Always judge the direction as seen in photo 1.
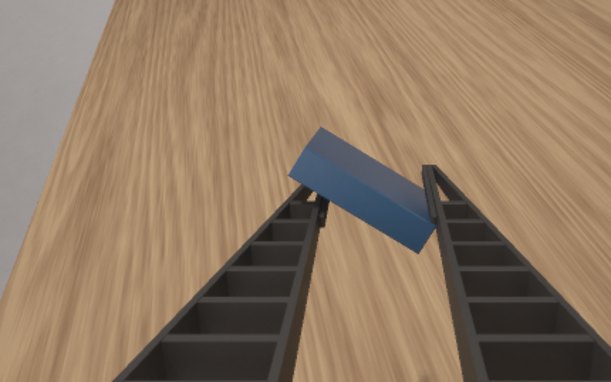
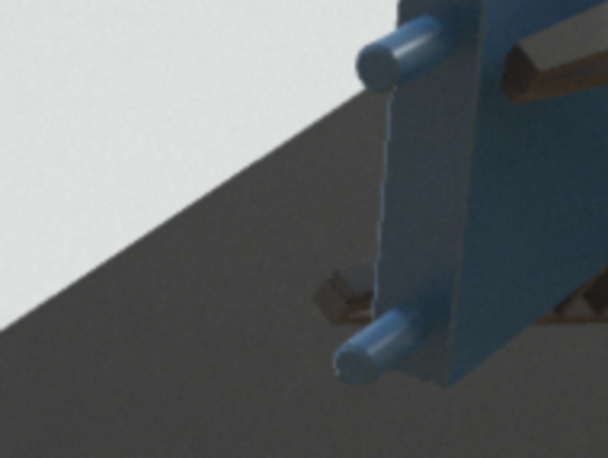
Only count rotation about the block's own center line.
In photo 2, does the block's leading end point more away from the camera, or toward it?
Toward

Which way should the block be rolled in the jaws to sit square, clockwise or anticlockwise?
Anticlockwise
